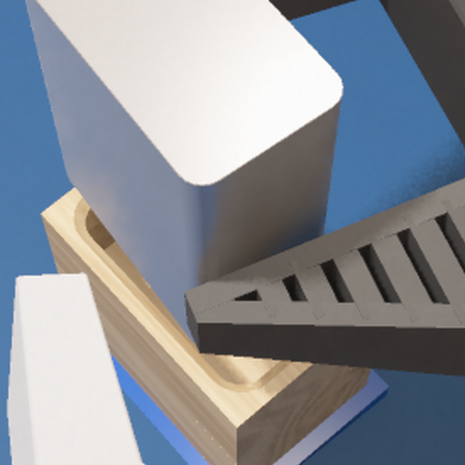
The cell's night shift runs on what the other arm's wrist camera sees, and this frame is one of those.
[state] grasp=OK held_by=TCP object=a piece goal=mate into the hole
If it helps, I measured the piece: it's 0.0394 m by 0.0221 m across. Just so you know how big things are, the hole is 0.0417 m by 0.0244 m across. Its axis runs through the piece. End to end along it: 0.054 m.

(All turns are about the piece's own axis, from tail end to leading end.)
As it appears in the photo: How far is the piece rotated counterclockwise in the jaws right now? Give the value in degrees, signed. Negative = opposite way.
14
